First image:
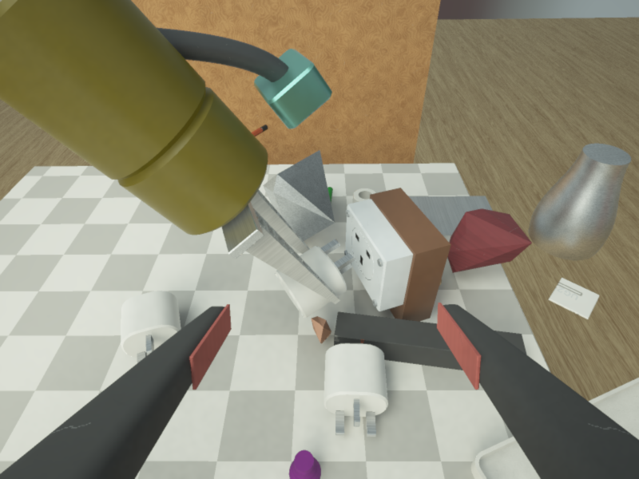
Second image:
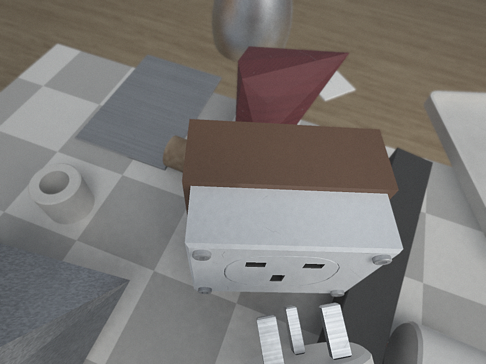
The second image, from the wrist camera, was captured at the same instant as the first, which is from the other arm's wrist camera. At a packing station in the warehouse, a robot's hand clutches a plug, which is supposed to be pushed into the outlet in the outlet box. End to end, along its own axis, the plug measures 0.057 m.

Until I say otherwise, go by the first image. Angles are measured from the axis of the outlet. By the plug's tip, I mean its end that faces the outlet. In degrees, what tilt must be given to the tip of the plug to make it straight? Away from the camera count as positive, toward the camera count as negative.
+4°
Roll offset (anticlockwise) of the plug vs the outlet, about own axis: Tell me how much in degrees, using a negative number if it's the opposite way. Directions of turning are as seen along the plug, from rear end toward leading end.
+5
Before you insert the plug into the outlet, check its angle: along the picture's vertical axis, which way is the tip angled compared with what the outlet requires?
Up
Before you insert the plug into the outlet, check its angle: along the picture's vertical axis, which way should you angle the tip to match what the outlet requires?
Down
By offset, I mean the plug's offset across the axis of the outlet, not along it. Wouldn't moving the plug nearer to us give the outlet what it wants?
No
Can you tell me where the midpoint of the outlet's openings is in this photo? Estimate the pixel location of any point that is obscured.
(361, 254)
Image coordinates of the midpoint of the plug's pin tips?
(347, 256)
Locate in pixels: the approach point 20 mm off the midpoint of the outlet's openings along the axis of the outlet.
(339, 259)
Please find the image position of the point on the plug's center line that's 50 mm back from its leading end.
(296, 290)
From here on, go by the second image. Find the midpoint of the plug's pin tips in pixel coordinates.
(292, 307)
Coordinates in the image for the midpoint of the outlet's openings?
(280, 272)
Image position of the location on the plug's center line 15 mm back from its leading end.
(301, 352)
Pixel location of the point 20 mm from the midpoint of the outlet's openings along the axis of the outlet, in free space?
(283, 327)
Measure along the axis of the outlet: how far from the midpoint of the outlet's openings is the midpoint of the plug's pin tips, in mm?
14.1 mm
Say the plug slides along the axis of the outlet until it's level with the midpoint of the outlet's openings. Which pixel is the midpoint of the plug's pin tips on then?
(289, 269)
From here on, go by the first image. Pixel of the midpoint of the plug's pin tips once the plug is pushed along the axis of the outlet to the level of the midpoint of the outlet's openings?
(363, 252)
